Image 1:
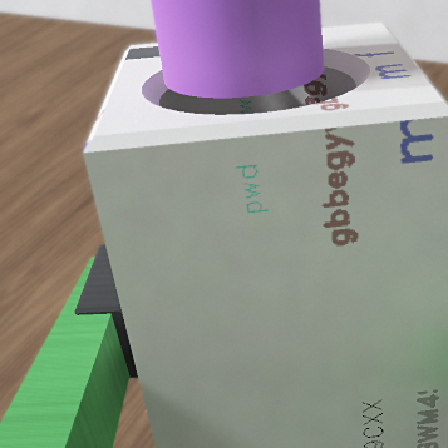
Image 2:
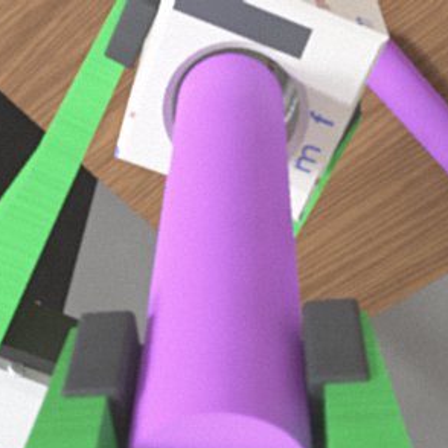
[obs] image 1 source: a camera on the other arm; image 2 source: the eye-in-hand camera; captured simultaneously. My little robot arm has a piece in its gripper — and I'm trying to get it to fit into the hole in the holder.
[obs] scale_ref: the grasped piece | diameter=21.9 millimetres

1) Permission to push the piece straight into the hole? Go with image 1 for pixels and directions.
Yes. It's lined up and straight, so push it straight in.
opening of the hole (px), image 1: [256, 76]
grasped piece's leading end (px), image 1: [244, 73]
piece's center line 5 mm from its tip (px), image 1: [240, 35]
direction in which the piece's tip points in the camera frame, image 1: [0.06, 0.84, 0.53]
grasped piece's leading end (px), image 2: [231, 106]
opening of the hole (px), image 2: [235, 114]
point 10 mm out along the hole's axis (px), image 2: [234, 134]
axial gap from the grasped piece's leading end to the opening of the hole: 0 mm
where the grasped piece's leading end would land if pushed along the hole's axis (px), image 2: [231, 105]
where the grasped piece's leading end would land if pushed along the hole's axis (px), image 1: [244, 74]
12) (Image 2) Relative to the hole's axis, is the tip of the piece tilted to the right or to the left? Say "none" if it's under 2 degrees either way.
none
